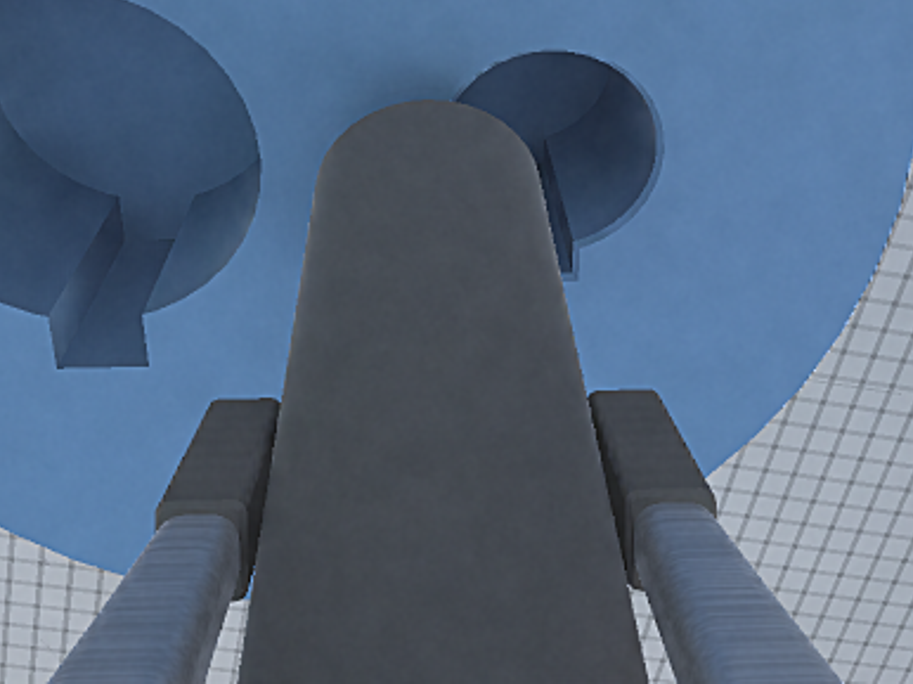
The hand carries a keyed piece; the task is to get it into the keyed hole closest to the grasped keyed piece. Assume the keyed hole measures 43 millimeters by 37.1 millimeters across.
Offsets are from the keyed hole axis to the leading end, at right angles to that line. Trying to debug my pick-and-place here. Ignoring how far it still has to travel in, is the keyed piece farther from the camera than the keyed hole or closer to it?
Farther
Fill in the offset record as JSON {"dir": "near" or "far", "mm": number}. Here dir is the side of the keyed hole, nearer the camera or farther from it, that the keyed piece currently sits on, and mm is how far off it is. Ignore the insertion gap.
{"dir": "far", "mm": 1.3}
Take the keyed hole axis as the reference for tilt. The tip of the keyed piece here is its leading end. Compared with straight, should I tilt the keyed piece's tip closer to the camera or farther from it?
Farther from the camera.
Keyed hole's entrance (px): (549, 154)
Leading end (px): (428, 196)
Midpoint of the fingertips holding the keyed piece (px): (435, 433)
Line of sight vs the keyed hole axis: 30°
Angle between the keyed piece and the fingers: 24°
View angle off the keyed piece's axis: 37°
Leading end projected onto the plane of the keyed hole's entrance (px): (427, 177)
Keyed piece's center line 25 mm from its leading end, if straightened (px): (429, 295)
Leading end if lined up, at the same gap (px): (554, 172)
